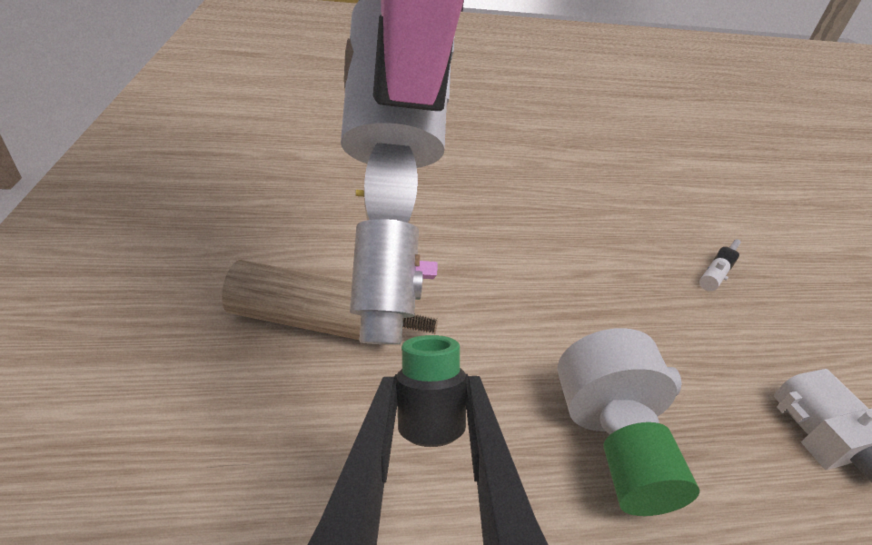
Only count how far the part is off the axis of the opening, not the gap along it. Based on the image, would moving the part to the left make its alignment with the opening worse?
Yes

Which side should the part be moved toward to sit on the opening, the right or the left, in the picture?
right

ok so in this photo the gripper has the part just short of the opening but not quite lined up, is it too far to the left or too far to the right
too far to the left

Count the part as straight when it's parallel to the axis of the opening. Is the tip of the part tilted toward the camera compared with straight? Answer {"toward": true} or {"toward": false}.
{"toward": true}

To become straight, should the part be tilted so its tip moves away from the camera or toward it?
It should be tilted so its tip moves away from the camera.

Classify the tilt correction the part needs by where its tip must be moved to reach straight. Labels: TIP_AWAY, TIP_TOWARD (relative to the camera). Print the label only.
TIP_AWAY

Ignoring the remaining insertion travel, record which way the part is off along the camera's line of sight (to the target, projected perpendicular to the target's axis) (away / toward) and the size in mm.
Toward, 25 mm

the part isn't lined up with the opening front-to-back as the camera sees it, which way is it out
forward, toward the camera

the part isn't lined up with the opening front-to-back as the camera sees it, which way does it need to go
back, away from the camera

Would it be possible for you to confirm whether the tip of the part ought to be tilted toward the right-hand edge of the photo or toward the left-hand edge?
It ought to be tilted toward the right-hand edge.
